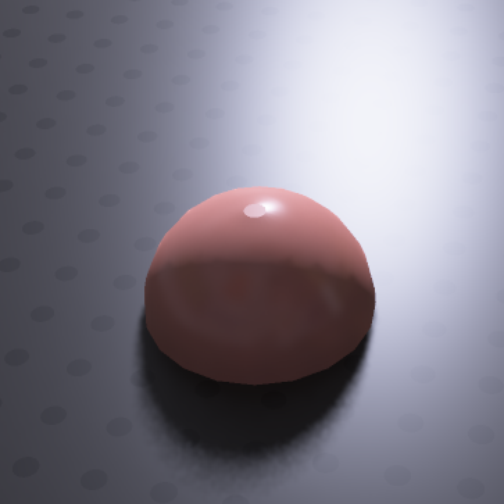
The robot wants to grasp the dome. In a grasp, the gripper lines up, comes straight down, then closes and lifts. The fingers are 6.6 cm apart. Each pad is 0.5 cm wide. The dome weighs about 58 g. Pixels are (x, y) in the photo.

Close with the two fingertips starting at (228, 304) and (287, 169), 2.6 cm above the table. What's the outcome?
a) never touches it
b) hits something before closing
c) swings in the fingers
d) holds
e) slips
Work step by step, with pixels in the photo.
Way in: clear.
The fingers overlap it by 1.0 cm from their tips.
They meet a corner or a slope.
That's too steep for friction to hold.
Answer: e
